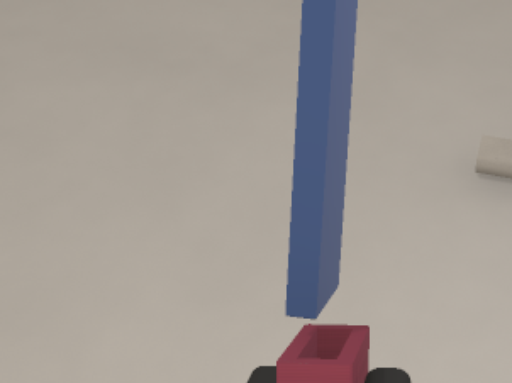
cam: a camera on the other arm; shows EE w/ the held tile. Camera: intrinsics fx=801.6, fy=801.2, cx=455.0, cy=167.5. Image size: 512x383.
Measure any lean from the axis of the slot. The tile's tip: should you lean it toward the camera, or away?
toward

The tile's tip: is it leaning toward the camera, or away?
away

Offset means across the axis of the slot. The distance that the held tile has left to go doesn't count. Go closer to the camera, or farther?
Closer.

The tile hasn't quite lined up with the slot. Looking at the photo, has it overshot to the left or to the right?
It has overshot to the left.

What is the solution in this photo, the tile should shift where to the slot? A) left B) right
B

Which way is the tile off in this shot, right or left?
It's off to the left.

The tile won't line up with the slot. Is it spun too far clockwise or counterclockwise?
It's spun 4° too far clockwise.

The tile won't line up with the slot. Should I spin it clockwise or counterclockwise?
Spin it 4° counterclockwise.

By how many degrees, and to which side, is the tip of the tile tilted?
3° to the left

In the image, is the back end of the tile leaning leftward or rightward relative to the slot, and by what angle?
Rightward, 3°

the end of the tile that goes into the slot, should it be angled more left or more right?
right
